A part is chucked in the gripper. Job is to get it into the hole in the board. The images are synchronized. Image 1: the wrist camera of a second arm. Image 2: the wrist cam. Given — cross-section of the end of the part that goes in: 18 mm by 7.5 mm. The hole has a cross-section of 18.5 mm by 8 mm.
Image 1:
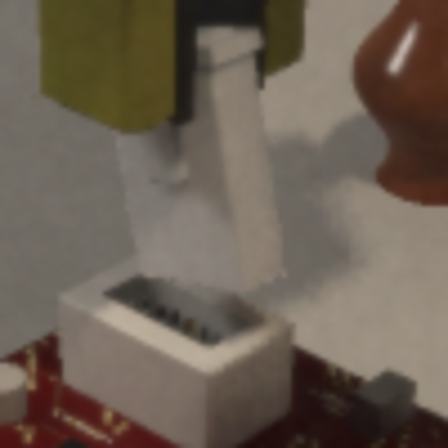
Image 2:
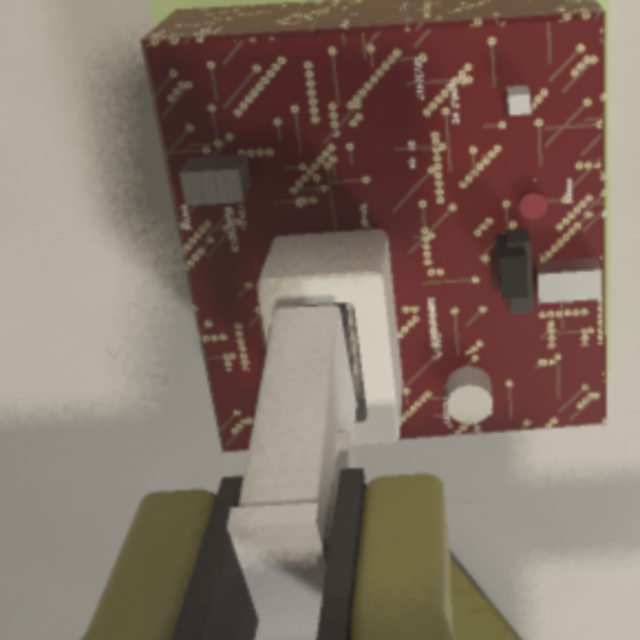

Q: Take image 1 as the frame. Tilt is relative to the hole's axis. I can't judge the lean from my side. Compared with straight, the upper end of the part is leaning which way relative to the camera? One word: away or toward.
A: away

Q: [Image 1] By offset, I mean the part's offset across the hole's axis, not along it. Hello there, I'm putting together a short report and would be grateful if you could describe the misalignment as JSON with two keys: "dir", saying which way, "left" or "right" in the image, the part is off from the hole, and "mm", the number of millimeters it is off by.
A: {"dir": "right", "mm": 4.3}

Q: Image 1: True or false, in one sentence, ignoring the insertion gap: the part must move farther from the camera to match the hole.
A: True, it must move farther from the camera.

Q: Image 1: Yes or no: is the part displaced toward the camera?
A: Yes

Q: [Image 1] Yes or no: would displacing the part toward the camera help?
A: No

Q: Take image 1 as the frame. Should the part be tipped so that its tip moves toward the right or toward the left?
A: Its tip should move toward the left.

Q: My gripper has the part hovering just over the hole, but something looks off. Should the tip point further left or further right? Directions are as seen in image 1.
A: Further left.

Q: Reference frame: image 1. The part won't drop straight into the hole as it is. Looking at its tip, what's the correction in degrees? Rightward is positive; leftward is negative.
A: -10.1°
